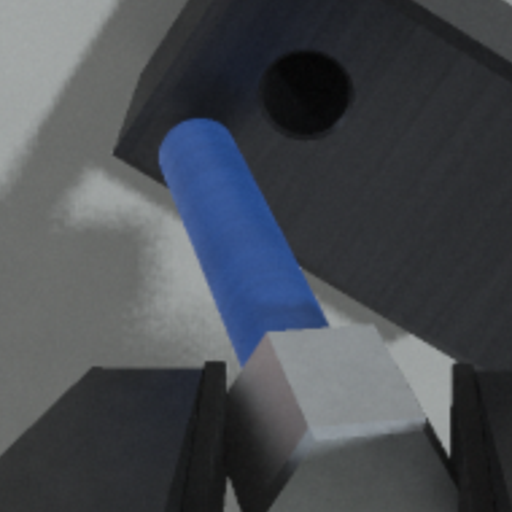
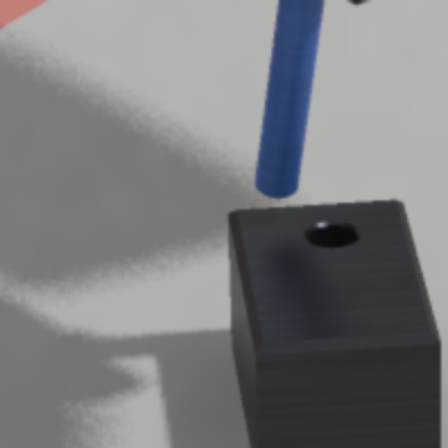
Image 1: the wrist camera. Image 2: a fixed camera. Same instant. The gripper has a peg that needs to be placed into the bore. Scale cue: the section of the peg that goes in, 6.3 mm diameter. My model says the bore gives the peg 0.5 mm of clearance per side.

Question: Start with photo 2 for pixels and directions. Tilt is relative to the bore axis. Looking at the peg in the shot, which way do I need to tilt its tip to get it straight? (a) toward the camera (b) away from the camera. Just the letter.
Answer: a
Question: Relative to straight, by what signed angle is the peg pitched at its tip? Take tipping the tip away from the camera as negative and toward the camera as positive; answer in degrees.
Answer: -14°
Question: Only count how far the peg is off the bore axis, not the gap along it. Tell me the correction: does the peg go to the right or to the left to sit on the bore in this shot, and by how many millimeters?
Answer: To the right, 7.9 millimeters
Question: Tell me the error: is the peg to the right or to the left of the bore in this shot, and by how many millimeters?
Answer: To the left, 7.9 millimeters
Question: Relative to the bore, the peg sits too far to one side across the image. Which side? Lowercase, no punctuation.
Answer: left
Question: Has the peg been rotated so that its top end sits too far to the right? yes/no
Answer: yes
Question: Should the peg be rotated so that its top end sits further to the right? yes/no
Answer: no
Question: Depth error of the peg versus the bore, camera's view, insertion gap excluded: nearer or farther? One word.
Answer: farther
